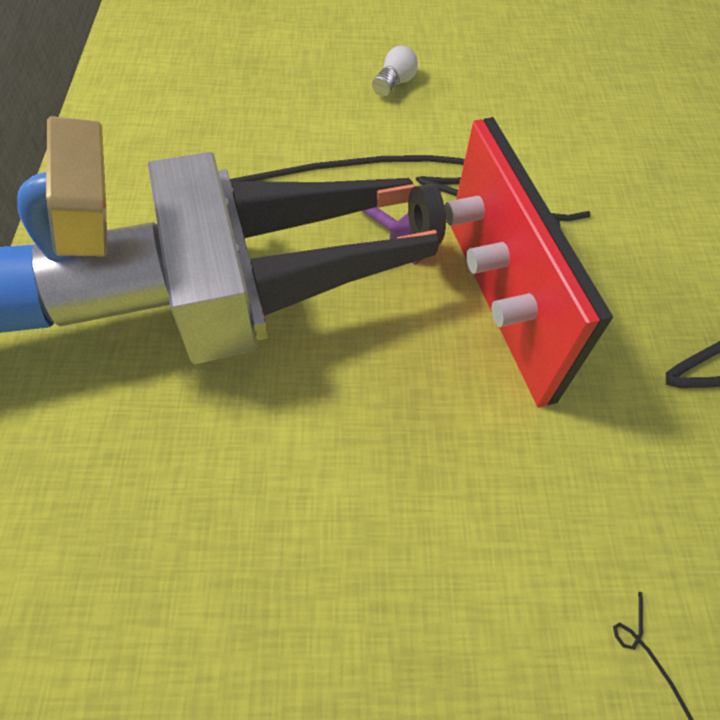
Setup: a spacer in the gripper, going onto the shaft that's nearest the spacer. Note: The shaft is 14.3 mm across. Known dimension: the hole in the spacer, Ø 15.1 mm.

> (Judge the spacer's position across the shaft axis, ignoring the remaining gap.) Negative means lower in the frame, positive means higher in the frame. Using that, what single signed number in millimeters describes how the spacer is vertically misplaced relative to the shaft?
+1 mm
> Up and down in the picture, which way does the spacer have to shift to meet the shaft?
Down
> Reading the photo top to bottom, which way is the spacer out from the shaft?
Toward the top
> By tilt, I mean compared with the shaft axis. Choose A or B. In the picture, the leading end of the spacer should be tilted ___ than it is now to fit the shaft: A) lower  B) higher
B
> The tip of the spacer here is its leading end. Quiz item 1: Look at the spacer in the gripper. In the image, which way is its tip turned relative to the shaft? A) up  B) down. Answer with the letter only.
B
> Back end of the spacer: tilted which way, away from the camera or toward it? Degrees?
Toward the camera, 3°
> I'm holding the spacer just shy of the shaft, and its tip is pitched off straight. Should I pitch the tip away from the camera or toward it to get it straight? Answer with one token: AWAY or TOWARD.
TOWARD
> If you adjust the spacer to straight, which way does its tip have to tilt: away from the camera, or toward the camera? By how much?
Toward the camera, 3 degrees
